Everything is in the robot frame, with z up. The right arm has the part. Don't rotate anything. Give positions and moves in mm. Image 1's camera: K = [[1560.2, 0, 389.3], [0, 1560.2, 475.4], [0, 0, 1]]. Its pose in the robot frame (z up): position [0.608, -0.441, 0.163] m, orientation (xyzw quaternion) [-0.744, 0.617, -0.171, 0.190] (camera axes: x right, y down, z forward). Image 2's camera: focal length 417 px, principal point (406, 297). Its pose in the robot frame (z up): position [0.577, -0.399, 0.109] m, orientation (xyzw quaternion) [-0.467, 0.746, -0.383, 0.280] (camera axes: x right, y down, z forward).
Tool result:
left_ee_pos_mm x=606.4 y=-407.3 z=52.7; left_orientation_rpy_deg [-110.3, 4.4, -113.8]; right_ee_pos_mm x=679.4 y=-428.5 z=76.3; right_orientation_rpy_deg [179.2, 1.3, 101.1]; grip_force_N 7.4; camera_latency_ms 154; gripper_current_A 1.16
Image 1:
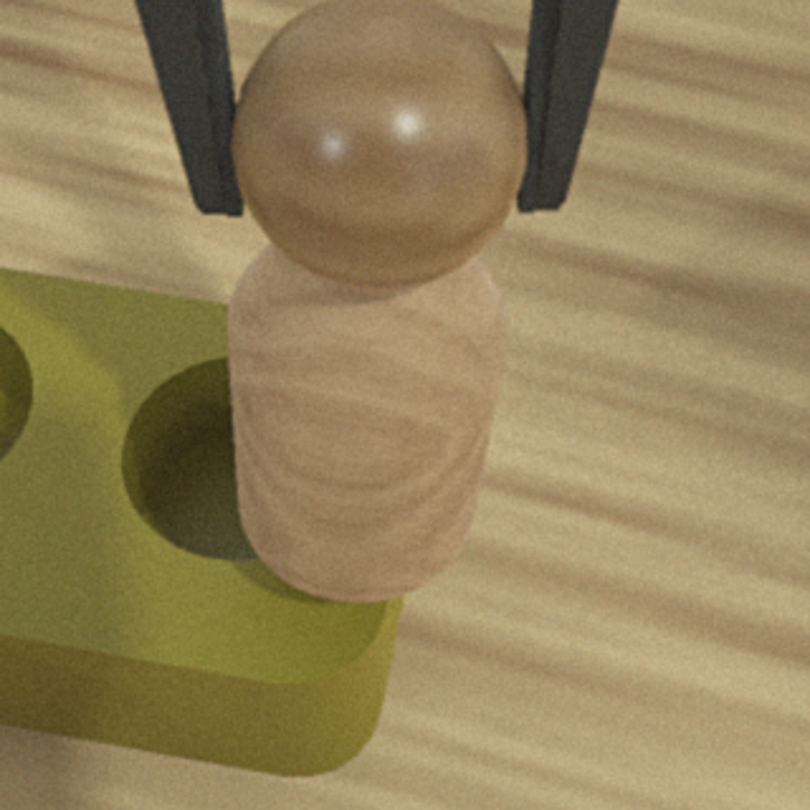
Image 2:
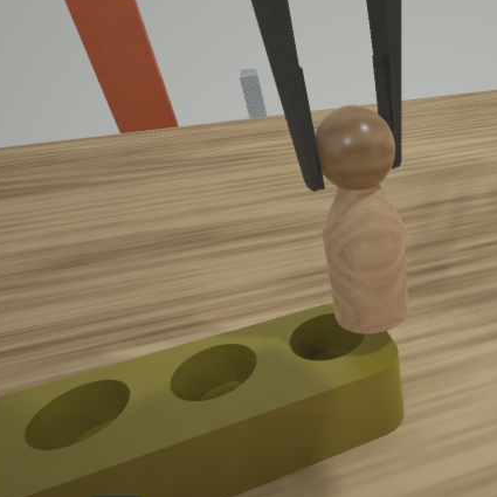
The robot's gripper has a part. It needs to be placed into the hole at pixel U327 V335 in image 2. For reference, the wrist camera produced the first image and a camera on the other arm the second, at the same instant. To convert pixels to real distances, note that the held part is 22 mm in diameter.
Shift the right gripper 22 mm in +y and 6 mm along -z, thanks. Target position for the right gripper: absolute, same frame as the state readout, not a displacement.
x=679.4 y=-406.5 z=70.3
